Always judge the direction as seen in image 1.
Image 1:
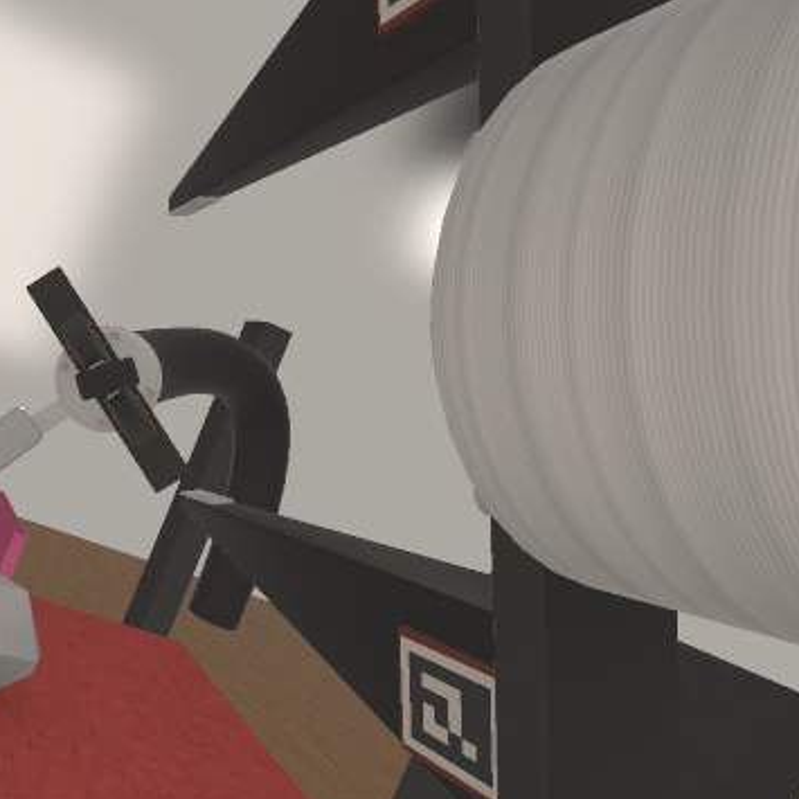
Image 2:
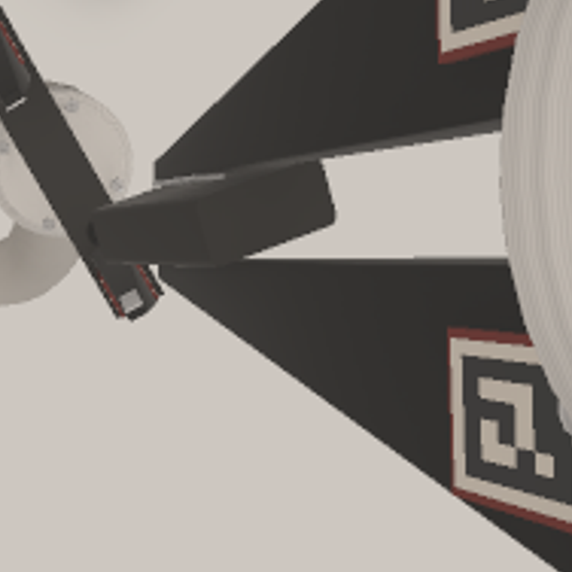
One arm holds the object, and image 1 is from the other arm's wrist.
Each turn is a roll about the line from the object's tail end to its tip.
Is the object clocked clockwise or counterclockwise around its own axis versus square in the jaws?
Clockwise
